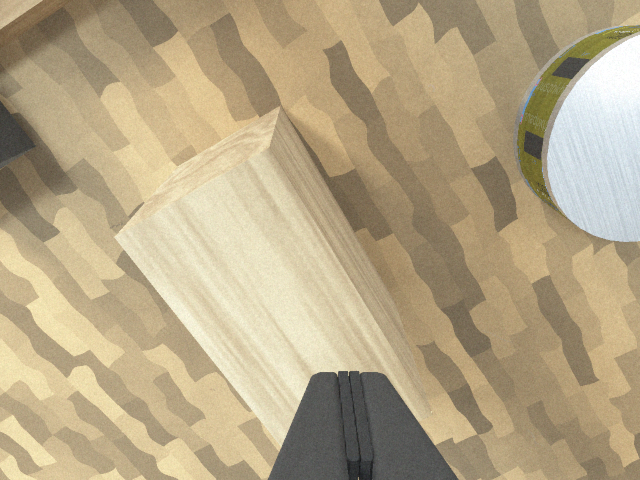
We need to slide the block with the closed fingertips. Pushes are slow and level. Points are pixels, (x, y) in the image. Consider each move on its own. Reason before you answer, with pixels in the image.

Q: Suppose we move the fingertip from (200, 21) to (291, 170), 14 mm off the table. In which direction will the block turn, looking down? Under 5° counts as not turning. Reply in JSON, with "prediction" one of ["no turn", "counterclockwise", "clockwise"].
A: Center of mass: (290, 277)
Looking along the push, its line passes 19 mm left of the center of mass.
Pushing on the left turns it clockwise.
Answer: {"prediction": "clockwise"}

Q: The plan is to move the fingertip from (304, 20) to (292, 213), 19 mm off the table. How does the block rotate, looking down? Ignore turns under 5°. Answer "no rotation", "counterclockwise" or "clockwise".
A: Center of mass: (290, 277)
Looking along the push, its line passes 1 mm right of the center of mass.
The fingertip meets that side 56° from head-on, so it slides along it, and the force ends up right of the center of mass.
That turns it counterclockwise.
Answer: counterclockwise

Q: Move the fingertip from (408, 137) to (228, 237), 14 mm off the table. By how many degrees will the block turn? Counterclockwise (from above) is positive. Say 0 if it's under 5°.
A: Center of mass: (290, 277)
Looking along the push, its line passes 20 mm right of the center of mass.
Pushing on the right turns it counterclockwise.
Answer: 53
